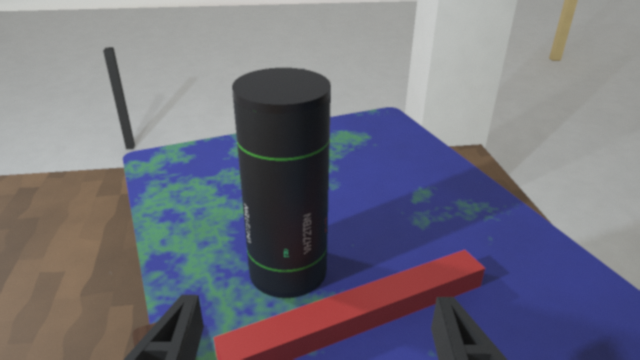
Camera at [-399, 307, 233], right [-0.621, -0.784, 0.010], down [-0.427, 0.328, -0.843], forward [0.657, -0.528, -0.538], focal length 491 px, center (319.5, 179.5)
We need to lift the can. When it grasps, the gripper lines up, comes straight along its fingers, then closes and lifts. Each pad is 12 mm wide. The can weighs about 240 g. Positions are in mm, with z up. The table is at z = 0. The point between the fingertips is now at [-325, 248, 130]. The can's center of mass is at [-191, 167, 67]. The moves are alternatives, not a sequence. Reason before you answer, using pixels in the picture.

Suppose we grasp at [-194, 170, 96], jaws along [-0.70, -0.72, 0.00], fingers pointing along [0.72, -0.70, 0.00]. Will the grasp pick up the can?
Open fingertips: [227, 147] and [338, 153]
Their height above the table: 96 mm
Way in: clear.
The fingers overlap it by 21 mm from their tips.
Width at the pads: 51 mm
Once gripped, the pads press on it about 10° from head-on.
Weight: about 240 g
Center of mass: [285, 188]
The pads can hold that.
Answer: Yes.

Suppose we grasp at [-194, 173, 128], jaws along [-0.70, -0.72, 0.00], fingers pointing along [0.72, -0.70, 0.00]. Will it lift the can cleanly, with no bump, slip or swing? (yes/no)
Open fingertips: [217, 96] and [336, 102]
Their height above the table: 128 mm
Way in: clear.
The fingers overlap it by 20 mm from their tips.
Width at the pads: 50 mm
Once gripped, the pads press on it about 15° from head-on.
Weight: about 240 g
Center of mass: [285, 188]
The pads can hold that.
Answer: yes
